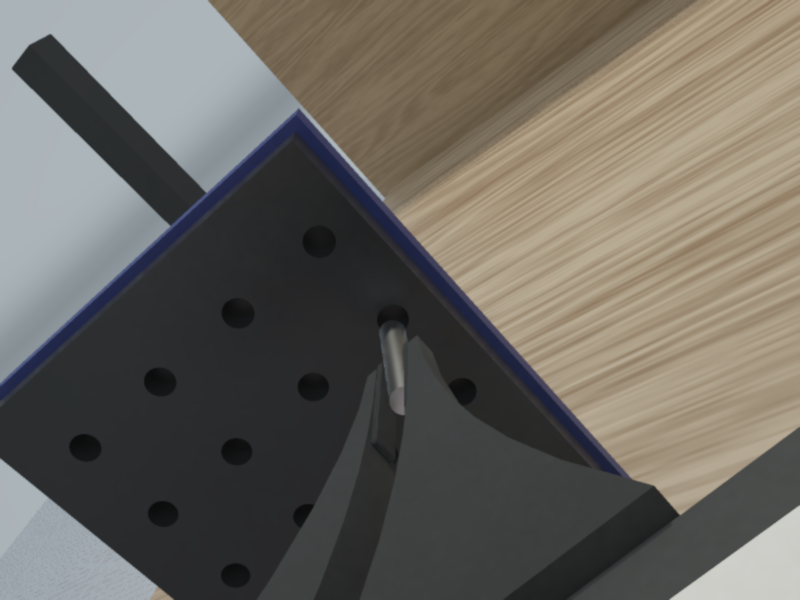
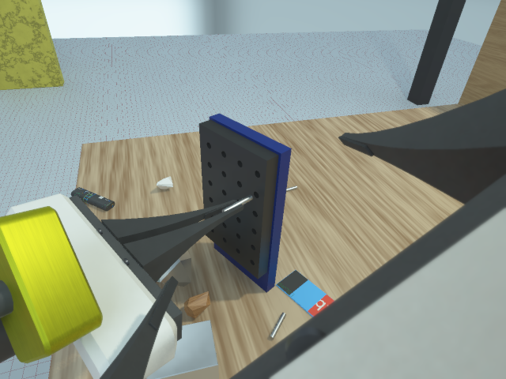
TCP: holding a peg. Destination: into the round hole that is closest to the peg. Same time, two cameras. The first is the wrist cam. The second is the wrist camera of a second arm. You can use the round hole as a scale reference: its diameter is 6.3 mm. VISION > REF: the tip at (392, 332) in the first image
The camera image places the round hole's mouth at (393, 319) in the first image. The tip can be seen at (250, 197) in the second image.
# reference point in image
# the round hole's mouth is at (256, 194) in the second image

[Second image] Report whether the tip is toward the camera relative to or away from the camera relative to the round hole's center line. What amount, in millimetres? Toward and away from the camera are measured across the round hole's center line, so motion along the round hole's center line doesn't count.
0.4 mm away
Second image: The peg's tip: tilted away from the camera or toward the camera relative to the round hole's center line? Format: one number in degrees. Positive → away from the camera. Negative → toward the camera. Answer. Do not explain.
0
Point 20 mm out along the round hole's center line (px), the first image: (400, 359)
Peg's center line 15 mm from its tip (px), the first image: (398, 363)
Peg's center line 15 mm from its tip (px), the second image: (237, 204)
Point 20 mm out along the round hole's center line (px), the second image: (238, 204)
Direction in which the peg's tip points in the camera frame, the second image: [0.71, -0.38, 0.59]
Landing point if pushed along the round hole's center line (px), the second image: (255, 194)
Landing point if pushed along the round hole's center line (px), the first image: (390, 321)
